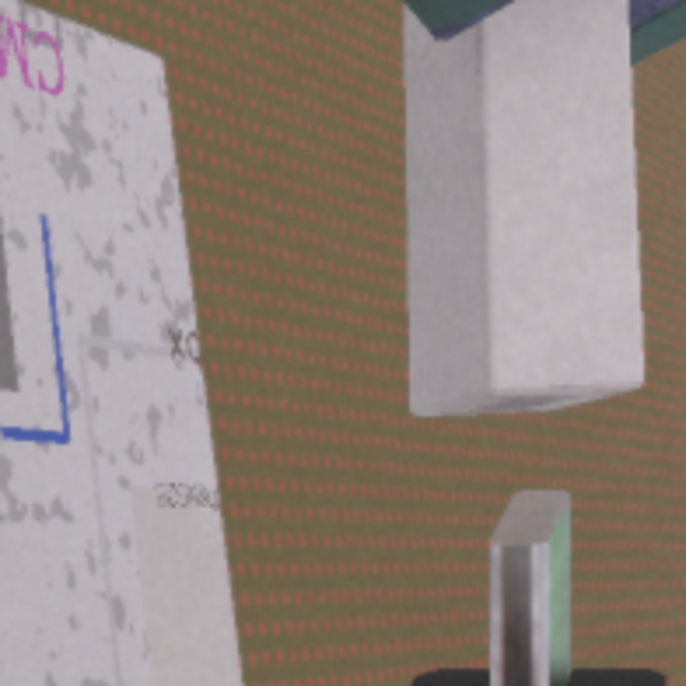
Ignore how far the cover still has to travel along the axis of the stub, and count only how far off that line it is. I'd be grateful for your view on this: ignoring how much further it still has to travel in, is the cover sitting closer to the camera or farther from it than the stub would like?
closer
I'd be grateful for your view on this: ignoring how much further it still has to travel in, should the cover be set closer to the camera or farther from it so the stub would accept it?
farther
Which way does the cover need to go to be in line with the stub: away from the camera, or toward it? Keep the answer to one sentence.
It needs to go away from the camera.
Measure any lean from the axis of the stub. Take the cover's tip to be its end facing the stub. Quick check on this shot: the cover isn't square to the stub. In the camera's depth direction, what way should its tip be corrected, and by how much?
Away from the camera, 17°
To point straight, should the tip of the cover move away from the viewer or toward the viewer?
away
